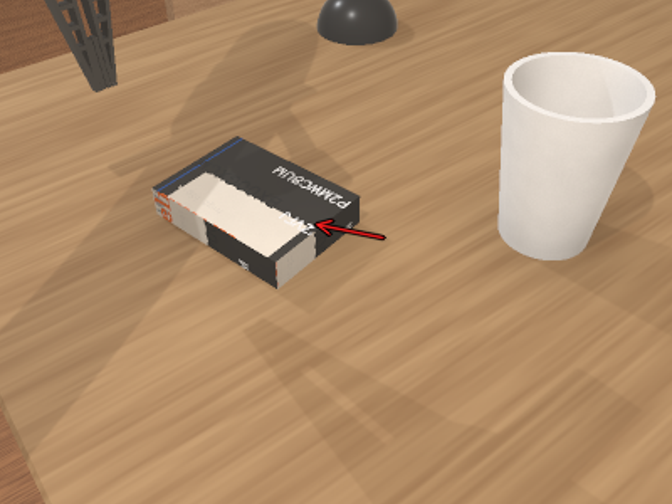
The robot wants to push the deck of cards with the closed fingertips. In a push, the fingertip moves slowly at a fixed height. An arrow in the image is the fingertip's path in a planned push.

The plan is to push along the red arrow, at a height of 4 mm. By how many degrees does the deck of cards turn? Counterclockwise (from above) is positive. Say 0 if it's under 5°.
0

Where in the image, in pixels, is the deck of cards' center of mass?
(255, 205)

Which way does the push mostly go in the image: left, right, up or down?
left

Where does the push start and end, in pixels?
From (383, 237) to (317, 224)
